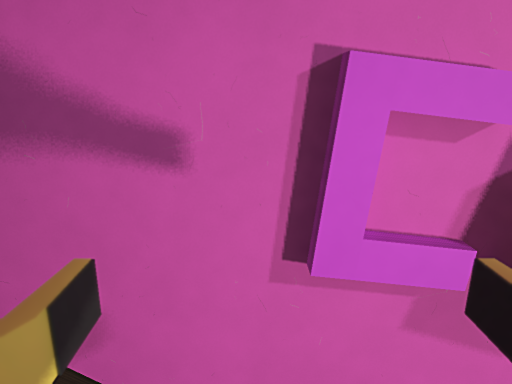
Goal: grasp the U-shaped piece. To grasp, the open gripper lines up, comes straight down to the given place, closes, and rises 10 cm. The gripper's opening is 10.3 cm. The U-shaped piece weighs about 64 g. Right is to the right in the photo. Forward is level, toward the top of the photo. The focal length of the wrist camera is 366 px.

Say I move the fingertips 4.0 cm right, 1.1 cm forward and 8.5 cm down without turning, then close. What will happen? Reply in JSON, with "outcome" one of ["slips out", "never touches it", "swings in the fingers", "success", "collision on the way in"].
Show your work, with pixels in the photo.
Open fingertips: (246, 177) and (453, 177)
Their height above the table: 0.6 cm
Way in: clear.
The fingers overlap it by 0.8 cm from their tips.
Width at the pads: 2.4 cm
Once gripped, the pads press on it head-on.
Weight: about 64 g
Center of mass: (391, 176), 2.2 cm horizontally from the middle of where it's gripped
The pads can hold that.
Answer: {"outcome": "success"}

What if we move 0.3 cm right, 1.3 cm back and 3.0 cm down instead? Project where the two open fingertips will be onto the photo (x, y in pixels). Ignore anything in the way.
(143, 276) and (424, 275)

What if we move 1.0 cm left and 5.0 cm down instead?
(122, 222) and (374, 223)

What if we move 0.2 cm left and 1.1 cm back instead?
(96, 322) and (456, 321)

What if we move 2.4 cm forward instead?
(87, 203) and (483, 204)

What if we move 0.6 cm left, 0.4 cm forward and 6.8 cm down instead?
(143, 201) and (370, 201)
